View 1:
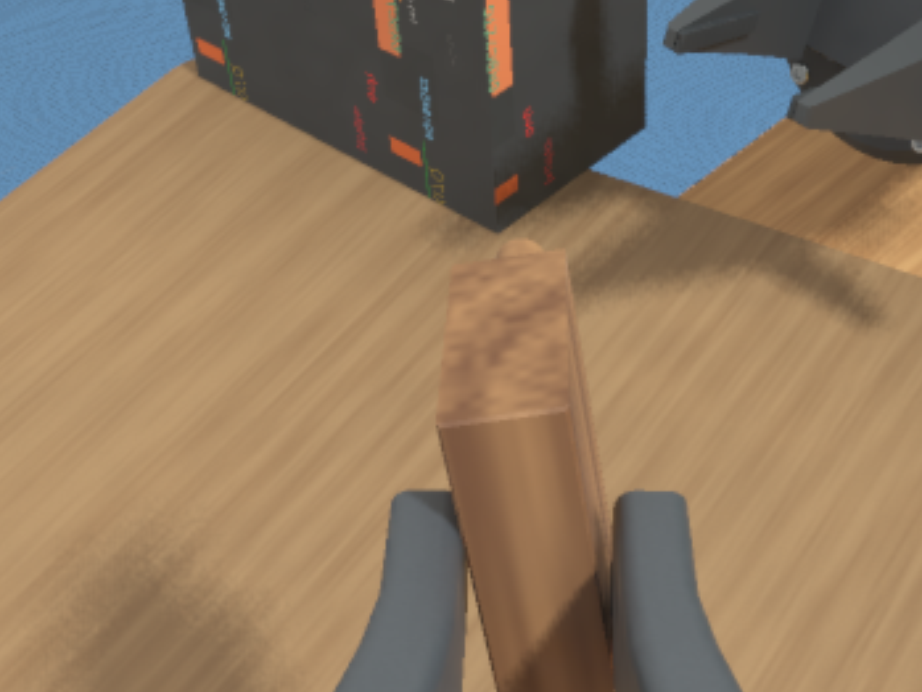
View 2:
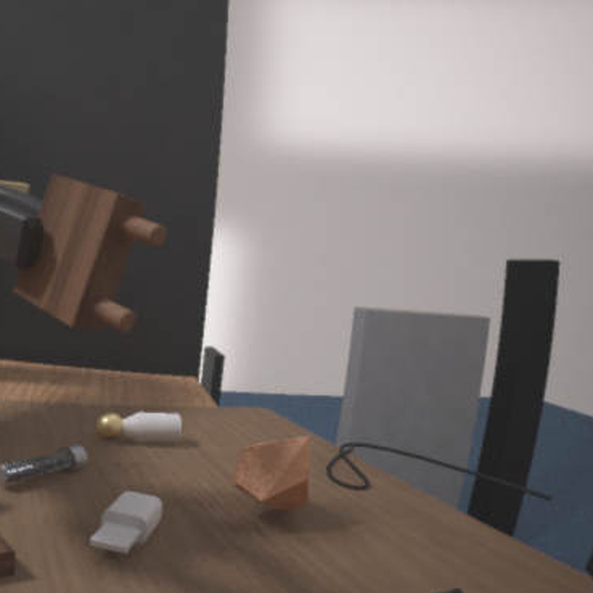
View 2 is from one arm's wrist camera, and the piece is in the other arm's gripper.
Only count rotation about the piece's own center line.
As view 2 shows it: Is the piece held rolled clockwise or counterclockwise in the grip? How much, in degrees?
clockwise, 9°
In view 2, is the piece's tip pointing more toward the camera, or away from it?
toward
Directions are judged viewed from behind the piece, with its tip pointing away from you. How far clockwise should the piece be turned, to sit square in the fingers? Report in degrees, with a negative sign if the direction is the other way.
9
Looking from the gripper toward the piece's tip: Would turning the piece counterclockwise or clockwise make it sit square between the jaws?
clockwise
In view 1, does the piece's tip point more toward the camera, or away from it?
away
